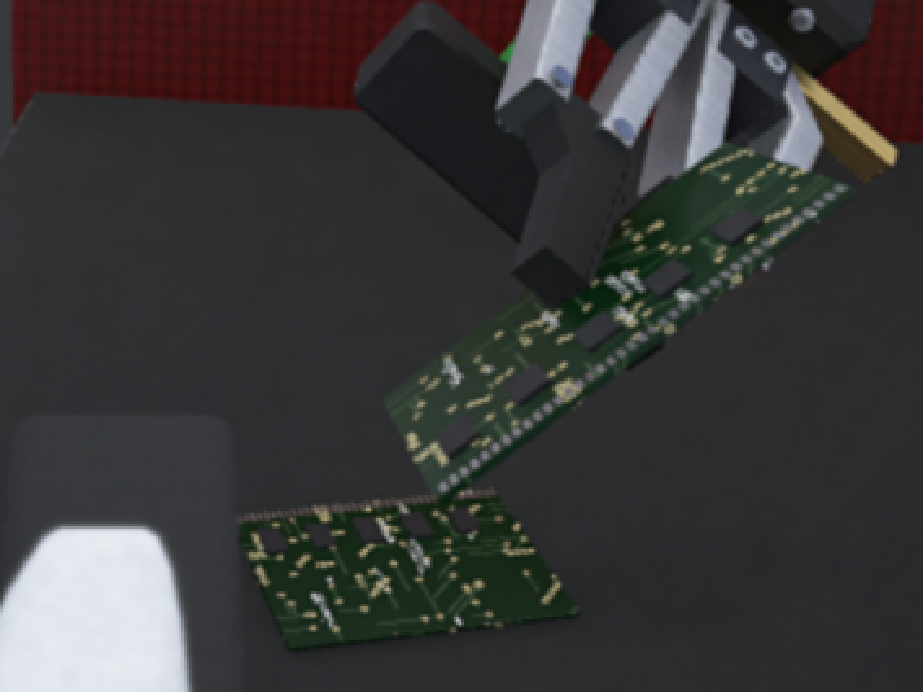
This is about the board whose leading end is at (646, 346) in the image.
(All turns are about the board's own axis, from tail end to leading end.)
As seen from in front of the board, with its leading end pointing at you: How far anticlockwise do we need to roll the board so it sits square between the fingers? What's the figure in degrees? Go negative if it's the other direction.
13
